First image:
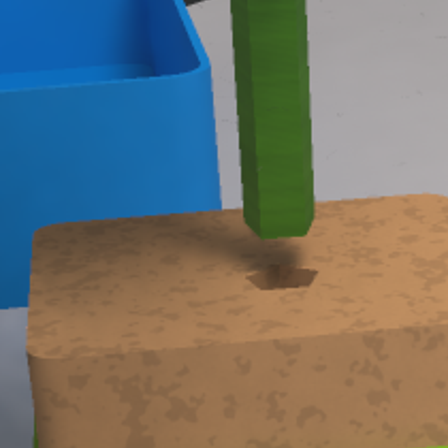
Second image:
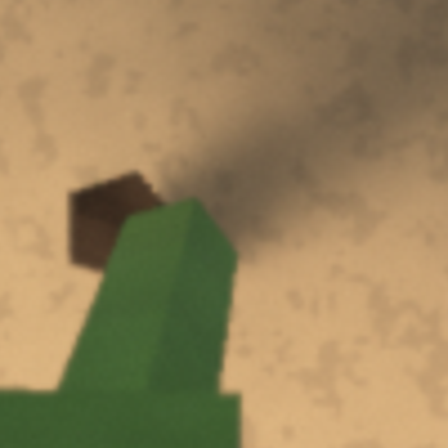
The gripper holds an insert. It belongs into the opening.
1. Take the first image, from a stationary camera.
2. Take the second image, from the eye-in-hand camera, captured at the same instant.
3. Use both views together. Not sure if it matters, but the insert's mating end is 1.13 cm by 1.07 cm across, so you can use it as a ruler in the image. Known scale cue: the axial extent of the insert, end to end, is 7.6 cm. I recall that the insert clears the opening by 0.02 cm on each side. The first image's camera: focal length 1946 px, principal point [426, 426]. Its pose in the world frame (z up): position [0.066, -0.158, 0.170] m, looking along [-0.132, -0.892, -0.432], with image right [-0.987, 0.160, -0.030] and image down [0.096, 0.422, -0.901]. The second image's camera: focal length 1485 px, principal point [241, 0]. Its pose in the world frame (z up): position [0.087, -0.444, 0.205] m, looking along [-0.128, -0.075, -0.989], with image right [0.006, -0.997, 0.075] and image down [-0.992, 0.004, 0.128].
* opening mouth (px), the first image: [282, 276]
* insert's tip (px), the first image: [280, 224]
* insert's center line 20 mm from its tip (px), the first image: [274, 105]
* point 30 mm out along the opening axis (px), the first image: [270, 89]
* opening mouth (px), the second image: [119, 228]
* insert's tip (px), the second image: [177, 253]
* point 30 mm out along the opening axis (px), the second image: [117, 332]
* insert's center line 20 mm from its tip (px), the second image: [157, 325]
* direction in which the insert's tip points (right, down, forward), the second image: [0.04, -0.13, 0.99]
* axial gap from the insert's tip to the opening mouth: 6.6 mm
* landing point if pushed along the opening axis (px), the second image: [175, 233]
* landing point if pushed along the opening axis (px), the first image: [283, 263]
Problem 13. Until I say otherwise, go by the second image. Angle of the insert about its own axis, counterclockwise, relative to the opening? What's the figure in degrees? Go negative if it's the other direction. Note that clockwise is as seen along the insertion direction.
0
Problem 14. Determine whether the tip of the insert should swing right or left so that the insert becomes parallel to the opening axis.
left
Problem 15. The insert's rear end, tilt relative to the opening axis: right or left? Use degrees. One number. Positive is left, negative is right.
7
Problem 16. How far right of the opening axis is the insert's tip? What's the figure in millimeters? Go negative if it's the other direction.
5.5
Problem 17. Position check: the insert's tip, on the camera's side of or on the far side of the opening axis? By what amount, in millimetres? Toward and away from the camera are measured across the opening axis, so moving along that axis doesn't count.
0.9 mm to the far side
